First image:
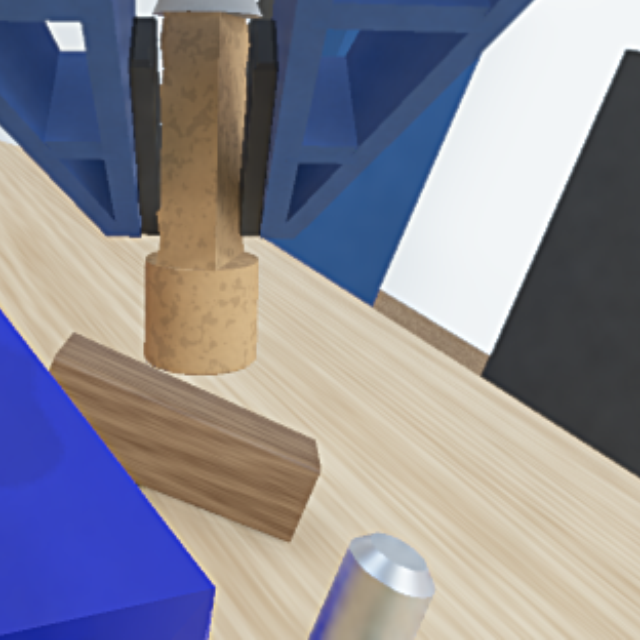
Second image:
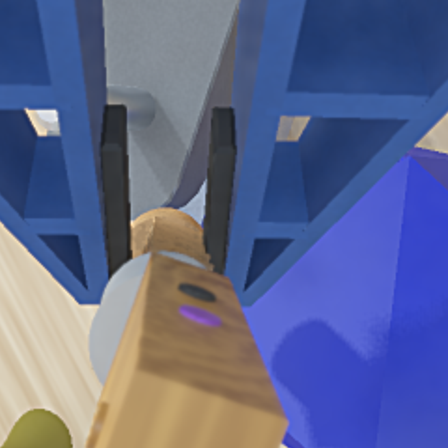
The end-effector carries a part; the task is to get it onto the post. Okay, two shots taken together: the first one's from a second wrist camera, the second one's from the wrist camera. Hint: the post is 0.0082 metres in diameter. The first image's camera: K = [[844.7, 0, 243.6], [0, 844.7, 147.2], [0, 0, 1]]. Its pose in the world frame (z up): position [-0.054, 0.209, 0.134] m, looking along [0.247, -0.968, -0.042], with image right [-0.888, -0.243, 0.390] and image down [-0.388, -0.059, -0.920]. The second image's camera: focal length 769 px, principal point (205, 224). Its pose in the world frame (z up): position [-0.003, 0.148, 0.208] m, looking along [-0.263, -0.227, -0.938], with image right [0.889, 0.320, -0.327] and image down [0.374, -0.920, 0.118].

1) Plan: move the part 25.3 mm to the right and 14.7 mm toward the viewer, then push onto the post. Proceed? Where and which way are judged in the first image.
No. Swing the part's rear end 21° to the right and 7° away from the viewer, pivoting on its leading end. Then make that move, and push it straight on.
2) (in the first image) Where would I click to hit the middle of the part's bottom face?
(200, 357)
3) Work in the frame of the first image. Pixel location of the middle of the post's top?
(398, 551)
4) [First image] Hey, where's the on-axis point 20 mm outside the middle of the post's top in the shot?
(488, 348)
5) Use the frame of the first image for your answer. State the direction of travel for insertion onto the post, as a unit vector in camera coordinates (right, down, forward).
[-0.39, 0.92, 0.04]
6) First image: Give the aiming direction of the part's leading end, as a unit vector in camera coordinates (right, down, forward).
[-0.02, 1.00, 0.08]
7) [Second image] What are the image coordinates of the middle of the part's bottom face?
(165, 251)
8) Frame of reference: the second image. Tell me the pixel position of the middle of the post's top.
(50, 104)
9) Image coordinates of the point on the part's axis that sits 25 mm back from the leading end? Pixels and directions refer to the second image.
(164, 286)
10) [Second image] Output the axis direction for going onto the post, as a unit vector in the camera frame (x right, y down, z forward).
[0.33, -0.12, 0.94]
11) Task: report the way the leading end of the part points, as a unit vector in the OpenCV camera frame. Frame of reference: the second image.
[-0.05, -0.12, 0.99]
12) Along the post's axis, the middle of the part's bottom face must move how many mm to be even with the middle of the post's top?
3.6 mm
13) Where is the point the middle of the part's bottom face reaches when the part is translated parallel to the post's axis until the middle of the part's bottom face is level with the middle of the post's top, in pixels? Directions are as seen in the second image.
(174, 247)
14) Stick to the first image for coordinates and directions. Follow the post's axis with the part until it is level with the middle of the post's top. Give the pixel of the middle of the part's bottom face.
(188, 386)
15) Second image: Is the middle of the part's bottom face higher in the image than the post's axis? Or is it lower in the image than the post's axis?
lower
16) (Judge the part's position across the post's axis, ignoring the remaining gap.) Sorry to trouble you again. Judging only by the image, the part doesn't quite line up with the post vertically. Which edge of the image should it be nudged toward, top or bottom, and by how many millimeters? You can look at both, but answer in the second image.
Top, 23.7 mm
